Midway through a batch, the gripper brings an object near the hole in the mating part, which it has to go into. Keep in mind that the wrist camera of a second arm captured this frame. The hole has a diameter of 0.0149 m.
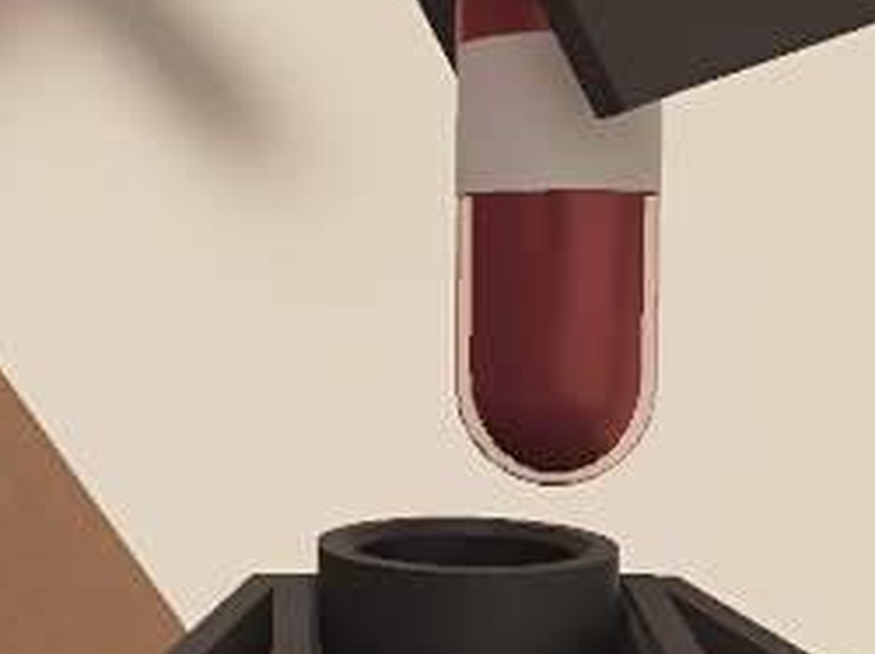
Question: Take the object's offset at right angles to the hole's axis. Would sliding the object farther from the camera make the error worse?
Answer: Yes
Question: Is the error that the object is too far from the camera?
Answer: Yes
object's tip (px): (553, 483)
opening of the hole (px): (466, 541)
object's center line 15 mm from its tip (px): (556, 260)
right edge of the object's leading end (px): (573, 483)
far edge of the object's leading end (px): (552, 480)
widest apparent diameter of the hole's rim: 226 px
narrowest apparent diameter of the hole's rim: 42 px
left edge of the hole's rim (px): (354, 538)
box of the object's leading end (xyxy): [533, 480, 573, 486]
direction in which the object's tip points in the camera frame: [0.00, 1.00, 0.07]
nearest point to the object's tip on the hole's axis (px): (466, 486)
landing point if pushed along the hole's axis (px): (552, 537)
